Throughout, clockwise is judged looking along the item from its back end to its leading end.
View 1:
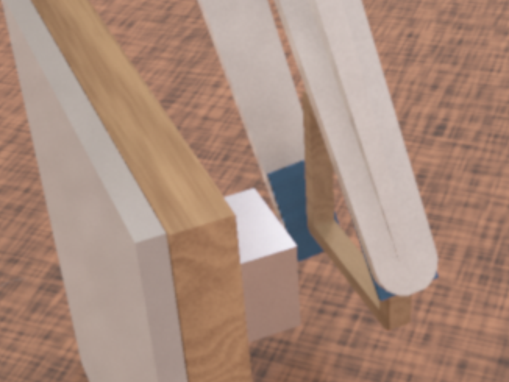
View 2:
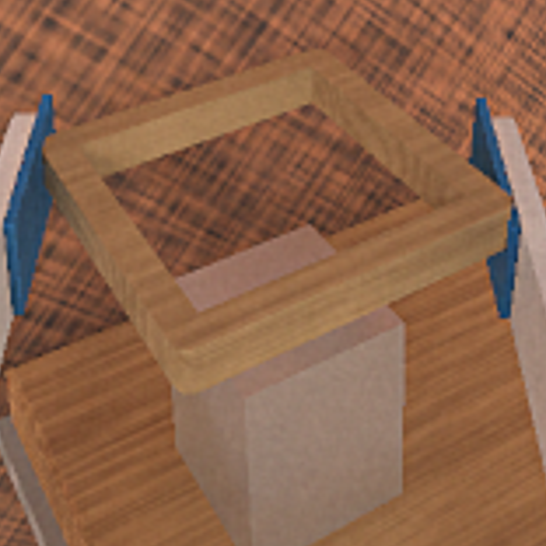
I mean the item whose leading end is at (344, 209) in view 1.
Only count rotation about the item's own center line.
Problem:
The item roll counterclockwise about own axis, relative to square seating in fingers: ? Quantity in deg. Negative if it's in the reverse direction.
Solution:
+29.6
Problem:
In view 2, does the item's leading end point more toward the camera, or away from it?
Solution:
away
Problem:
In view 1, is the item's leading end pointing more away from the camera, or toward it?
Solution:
toward
